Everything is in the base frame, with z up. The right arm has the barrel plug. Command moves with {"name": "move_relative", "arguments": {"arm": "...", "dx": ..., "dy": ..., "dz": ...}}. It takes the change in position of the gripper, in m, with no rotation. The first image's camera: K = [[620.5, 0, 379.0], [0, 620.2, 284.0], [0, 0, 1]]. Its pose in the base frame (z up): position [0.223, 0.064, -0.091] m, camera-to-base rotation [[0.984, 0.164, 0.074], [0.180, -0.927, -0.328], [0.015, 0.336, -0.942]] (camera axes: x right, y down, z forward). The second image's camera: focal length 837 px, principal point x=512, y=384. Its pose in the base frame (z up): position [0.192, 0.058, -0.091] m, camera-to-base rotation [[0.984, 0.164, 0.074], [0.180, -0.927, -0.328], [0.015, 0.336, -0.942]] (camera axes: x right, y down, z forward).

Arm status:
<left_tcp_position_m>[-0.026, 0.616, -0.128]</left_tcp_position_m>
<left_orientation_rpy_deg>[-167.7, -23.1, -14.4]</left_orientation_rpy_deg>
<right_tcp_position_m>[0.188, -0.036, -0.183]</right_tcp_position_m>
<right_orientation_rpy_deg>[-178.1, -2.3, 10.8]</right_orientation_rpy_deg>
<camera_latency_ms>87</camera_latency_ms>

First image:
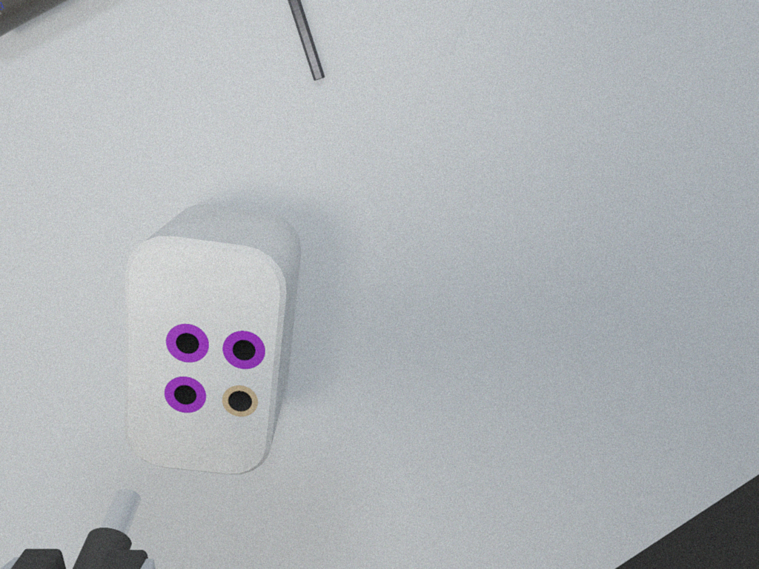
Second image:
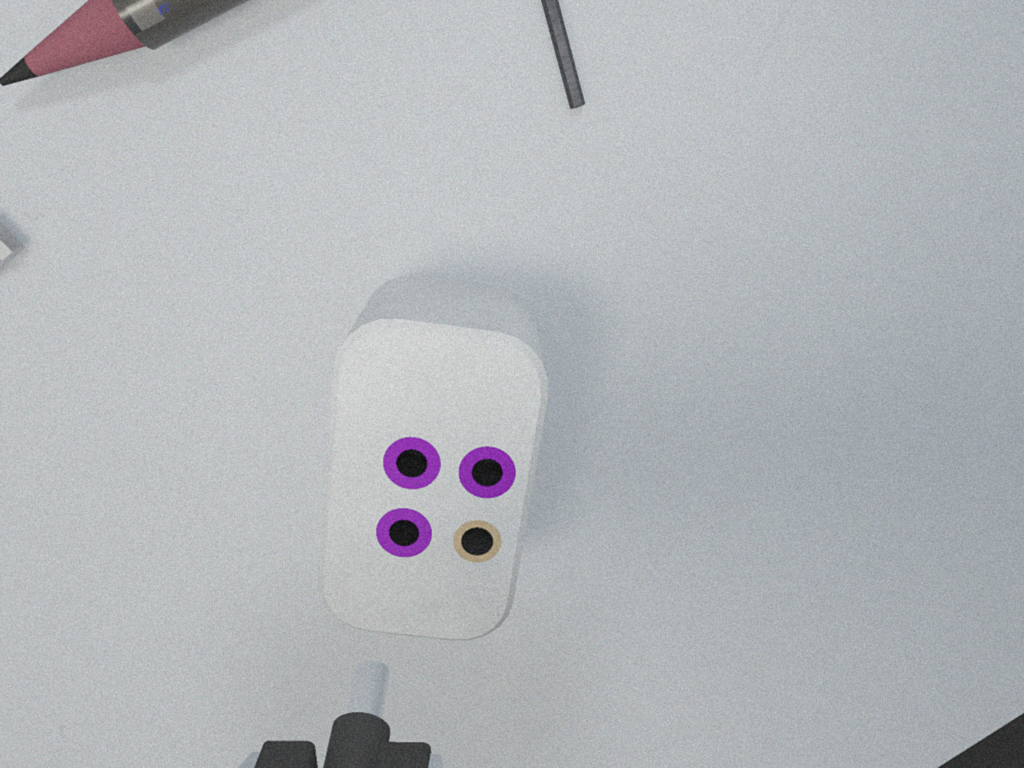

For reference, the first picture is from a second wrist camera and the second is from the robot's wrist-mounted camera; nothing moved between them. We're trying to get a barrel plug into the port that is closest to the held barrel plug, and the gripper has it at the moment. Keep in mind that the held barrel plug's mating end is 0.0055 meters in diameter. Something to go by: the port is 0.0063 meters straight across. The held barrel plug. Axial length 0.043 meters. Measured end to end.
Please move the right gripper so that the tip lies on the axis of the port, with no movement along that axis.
{"name": "move_relative", "arguments": {"arm": "right", "dx": 0.000, "dy": 0.001, "dz": 0.000}}
